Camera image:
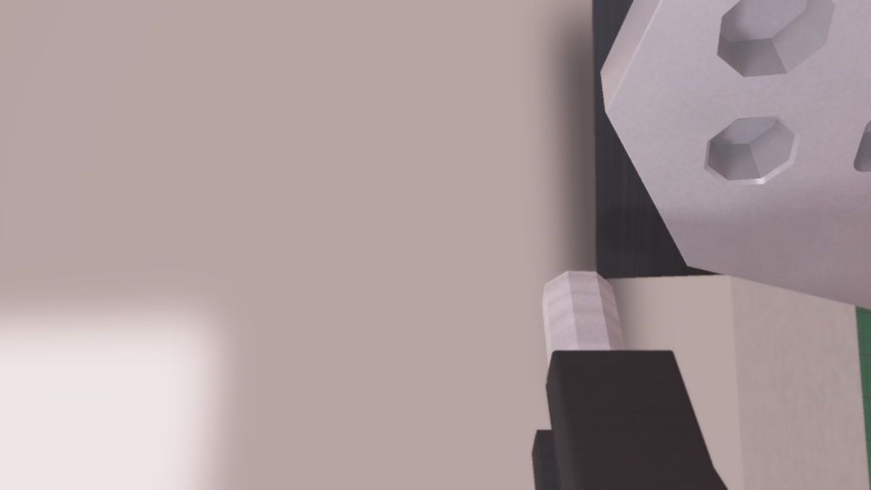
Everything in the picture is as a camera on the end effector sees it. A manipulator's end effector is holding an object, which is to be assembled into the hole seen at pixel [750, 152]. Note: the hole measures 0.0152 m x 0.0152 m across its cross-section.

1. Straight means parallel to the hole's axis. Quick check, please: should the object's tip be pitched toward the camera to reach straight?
Yes

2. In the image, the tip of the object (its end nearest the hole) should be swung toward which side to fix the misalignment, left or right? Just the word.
right

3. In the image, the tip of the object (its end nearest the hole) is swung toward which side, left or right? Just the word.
left

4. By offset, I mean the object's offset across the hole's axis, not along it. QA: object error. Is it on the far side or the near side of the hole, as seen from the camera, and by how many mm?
Far side, 21.6 mm

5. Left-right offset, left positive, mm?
38.8 mm
